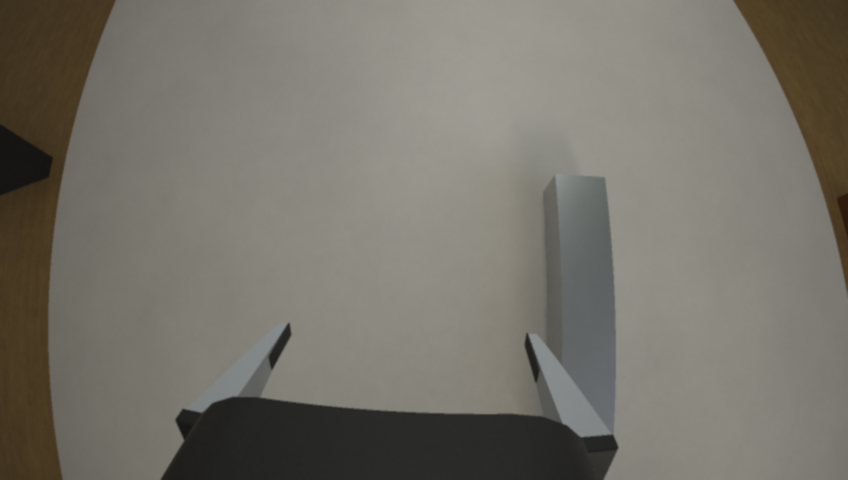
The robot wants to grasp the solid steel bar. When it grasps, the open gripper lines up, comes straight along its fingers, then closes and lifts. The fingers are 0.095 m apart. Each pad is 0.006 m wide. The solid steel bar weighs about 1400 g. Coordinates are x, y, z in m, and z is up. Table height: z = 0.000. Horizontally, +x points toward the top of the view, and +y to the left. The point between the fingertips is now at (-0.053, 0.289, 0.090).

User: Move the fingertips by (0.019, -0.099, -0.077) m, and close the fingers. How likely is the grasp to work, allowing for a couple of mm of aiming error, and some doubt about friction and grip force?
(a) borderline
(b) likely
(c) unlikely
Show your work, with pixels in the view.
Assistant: Open fingertips: (502, 303) and (645, 303)
Their height above the table: 0.014 m
Way in: clear.
The fingers overlap it by 0.023 m from their tips.
Width at the pads: 0.032 m
Once gripped, the pads press on it head-on.
Weight: about 1400 g
Center of mass: (580, 320)
The pads can hold that.
Answer: b

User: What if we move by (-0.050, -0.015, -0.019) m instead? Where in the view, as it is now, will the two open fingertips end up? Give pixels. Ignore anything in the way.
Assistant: (335, 440) and (547, 446)

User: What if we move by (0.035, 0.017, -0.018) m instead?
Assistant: (273, 256) and (475, 264)

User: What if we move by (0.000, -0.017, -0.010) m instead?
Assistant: (337, 330) and (558, 337)

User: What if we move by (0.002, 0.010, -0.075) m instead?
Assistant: (316, 330) and (479, 338)

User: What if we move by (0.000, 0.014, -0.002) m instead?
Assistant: (261, 327) and (489, 340)

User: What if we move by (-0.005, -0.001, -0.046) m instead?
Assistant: (321, 343) and (508, 351)

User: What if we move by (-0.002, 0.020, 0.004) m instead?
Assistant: (243, 330) and (476, 345)
